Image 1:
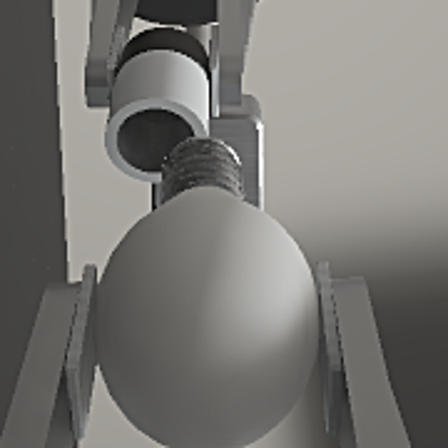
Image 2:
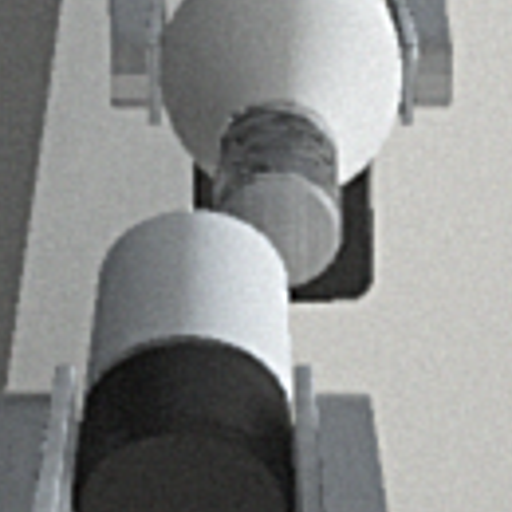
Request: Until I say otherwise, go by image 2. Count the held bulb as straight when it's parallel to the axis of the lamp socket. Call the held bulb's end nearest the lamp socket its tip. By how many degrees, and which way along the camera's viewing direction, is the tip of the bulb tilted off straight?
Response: 5° toward the camera
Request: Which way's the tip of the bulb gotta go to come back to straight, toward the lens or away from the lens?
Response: Away
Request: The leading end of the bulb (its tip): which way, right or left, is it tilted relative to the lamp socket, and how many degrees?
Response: Left, 3°
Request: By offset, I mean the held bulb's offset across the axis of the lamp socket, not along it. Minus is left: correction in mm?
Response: -8.4 mm
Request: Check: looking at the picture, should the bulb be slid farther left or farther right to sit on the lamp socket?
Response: Farther left
